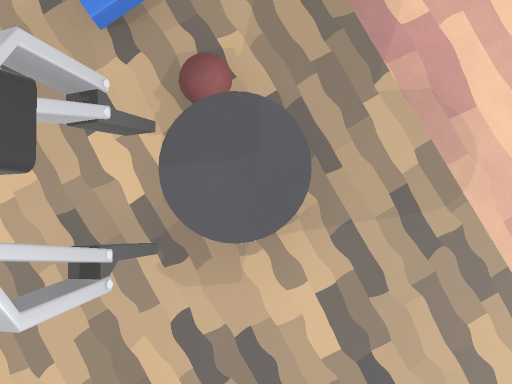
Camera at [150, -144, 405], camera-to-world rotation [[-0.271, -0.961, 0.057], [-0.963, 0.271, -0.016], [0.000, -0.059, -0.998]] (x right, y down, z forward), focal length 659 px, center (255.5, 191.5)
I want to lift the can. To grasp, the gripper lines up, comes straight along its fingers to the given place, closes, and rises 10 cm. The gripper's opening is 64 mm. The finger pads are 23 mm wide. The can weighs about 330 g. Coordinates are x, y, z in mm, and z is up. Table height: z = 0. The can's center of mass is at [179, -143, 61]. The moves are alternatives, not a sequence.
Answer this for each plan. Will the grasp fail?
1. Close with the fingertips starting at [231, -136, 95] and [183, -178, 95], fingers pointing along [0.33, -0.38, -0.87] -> Yes.
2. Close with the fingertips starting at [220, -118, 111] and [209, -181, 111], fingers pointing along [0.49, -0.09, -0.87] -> Yes.
